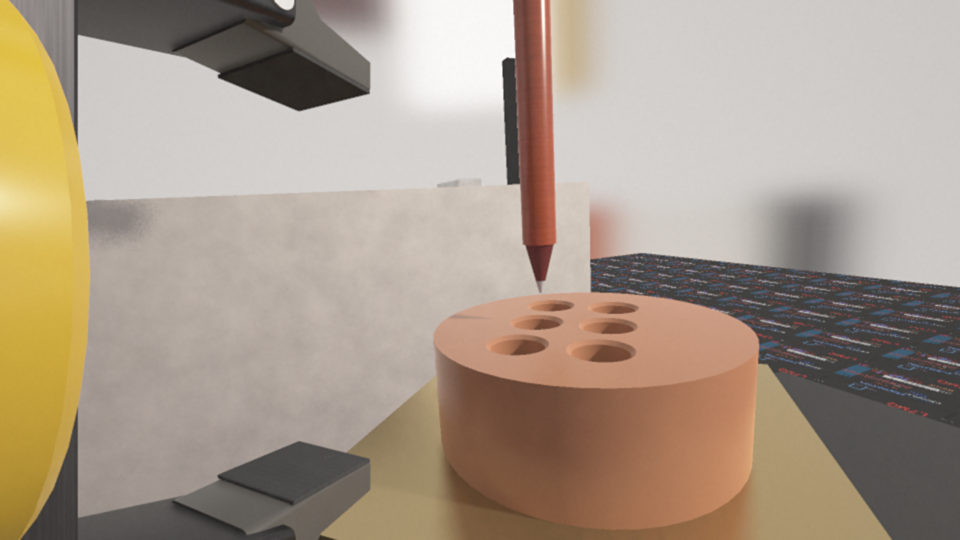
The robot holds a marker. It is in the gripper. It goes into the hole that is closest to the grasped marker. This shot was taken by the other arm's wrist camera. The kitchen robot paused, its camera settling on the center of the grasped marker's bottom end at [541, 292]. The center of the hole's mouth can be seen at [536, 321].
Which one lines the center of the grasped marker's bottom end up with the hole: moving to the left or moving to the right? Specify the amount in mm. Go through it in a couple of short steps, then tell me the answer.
Bottom at [541, 292], hole at [536, 321]
Gap along the axis ≈ 10.9 mm
Pushed straight in, it lands at [541, 321]
Its miss has a component of 5.3 px to the right
Scale that way ≈ 2.76 px/mm
Offset = 5.3 / 2.76 = 1.9 mm
=> Left, 1.9 mm

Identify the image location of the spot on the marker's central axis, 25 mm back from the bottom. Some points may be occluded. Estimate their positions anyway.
[538, 222]

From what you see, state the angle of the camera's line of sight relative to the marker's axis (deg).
78°

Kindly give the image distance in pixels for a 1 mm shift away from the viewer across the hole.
0.8

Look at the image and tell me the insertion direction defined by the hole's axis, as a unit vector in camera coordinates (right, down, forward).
[0.06, 0.98, 0.17]

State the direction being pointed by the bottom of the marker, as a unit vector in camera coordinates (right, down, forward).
[0.06, 0.98, 0.17]
